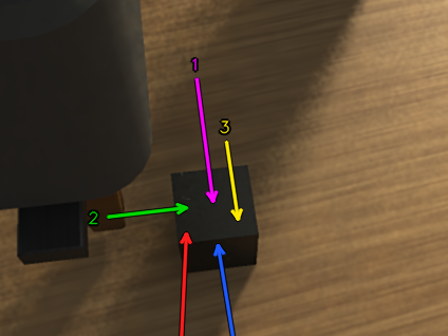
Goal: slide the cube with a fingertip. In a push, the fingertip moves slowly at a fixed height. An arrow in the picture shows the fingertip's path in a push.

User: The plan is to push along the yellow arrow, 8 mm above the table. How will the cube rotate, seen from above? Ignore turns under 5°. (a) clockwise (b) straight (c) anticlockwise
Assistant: a

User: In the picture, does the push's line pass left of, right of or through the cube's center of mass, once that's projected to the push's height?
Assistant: Right of it

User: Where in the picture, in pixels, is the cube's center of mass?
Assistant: [215, 220]

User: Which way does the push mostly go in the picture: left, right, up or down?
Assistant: down

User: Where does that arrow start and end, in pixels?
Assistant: From [226, 142] to [238, 218]
